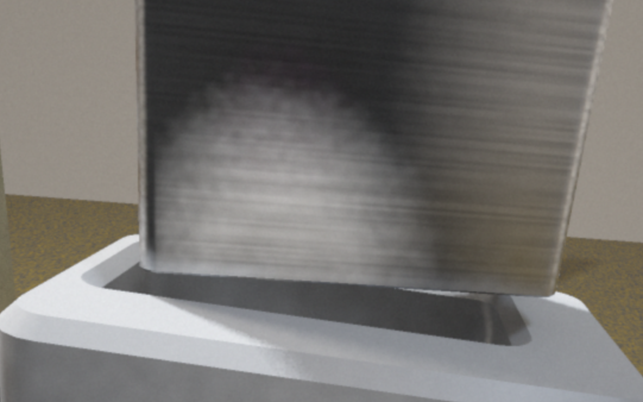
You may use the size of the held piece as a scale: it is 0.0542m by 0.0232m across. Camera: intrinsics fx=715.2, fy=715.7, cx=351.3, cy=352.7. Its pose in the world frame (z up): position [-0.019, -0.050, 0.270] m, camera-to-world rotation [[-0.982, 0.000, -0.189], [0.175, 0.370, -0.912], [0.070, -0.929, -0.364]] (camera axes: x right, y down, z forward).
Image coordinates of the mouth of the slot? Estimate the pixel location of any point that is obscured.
(314, 286)

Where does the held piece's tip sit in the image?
(348, 263)

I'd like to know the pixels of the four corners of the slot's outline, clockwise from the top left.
(88, 281), (151, 241), (496, 290), (520, 343)

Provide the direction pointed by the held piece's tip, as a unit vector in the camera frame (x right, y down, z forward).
[-0.09, 0.93, 0.36]

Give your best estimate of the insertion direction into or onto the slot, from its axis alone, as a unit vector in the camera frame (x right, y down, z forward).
[-0.13, 0.92, 0.36]

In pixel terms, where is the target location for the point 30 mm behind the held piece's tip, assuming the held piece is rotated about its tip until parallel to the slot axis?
(377, 33)

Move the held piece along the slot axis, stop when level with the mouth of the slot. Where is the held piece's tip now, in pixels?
(344, 289)

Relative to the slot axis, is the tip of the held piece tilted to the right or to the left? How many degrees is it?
Right, 2 degrees

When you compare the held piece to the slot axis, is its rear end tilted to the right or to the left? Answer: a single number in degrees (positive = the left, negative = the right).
2

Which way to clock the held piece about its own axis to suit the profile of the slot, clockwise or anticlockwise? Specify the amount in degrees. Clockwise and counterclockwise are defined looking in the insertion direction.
Clockwise, 8 degrees

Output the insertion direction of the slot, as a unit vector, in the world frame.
[0.06, -0.01, -1.00]

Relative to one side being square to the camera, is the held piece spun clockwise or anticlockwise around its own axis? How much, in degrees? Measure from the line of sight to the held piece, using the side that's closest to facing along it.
Anticlockwise, 5 degrees

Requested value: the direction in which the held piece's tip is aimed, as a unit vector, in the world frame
[0.02, 0.00, -1.00]
